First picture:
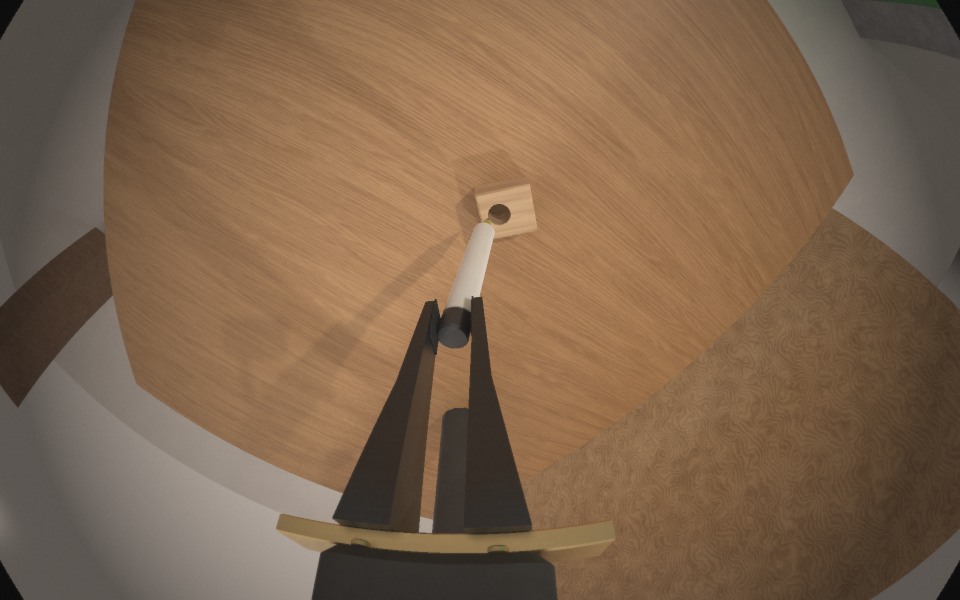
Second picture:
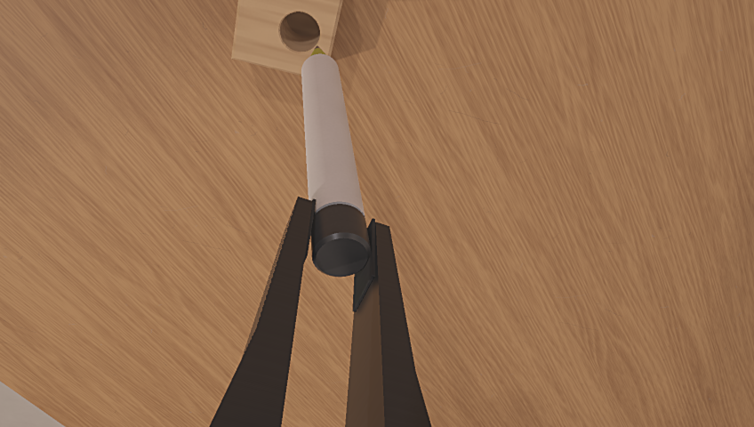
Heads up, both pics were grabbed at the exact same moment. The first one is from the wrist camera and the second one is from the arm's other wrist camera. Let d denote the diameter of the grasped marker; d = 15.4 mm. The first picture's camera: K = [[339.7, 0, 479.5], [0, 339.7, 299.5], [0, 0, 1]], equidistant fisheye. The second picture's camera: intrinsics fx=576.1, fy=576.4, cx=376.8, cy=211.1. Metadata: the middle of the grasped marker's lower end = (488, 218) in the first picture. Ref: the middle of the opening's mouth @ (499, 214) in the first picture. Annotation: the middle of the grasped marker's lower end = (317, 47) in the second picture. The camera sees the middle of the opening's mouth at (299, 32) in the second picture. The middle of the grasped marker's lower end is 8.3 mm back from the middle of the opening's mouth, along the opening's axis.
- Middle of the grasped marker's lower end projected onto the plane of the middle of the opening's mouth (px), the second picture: (318, 41)
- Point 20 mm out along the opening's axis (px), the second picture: (294, 47)
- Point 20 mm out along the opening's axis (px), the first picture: (500, 223)

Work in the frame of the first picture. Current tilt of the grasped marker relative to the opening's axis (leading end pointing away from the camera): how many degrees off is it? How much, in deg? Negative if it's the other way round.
0
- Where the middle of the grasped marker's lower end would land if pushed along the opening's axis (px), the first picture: (487, 215)

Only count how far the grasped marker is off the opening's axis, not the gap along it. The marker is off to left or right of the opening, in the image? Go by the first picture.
Left

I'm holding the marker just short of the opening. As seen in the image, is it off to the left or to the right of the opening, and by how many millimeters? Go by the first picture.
To the left, 9 mm
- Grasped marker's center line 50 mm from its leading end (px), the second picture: (323, 98)

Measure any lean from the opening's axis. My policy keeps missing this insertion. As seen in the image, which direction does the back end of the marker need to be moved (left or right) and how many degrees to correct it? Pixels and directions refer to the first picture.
Right, 8 degrees

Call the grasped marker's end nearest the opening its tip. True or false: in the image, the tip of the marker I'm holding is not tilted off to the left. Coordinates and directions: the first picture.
True
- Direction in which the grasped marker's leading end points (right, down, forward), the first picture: [0.14, -0.58, 0.80]
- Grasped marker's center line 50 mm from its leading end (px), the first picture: (479, 246)

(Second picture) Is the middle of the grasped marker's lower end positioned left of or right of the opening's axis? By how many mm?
Right, 9 mm
